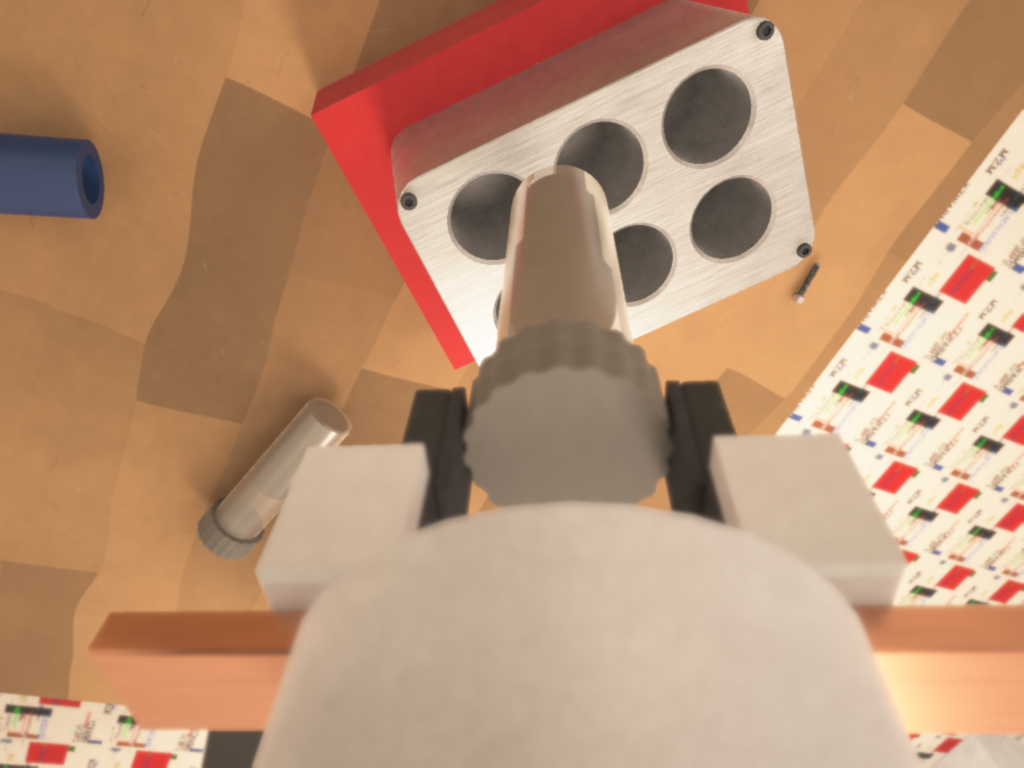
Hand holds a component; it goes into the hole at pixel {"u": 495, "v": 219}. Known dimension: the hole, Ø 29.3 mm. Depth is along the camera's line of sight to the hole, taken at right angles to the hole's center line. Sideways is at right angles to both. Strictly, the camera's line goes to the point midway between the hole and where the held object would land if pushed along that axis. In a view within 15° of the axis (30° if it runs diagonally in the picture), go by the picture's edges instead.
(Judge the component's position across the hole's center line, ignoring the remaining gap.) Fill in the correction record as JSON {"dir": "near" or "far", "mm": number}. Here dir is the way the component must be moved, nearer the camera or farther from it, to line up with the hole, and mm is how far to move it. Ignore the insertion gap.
{"dir": "far", "mm": 5.6}
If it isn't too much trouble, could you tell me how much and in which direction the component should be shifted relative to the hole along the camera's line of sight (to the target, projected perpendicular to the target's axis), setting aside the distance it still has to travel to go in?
5.6 mm away from the camera
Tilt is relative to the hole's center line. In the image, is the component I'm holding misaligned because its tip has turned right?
Yes
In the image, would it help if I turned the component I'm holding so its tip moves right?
No
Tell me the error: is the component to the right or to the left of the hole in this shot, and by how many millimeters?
To the right, 17.7 millimeters
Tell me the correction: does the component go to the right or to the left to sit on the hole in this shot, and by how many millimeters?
To the left, 17.7 millimeters
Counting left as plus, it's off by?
-17.7 mm
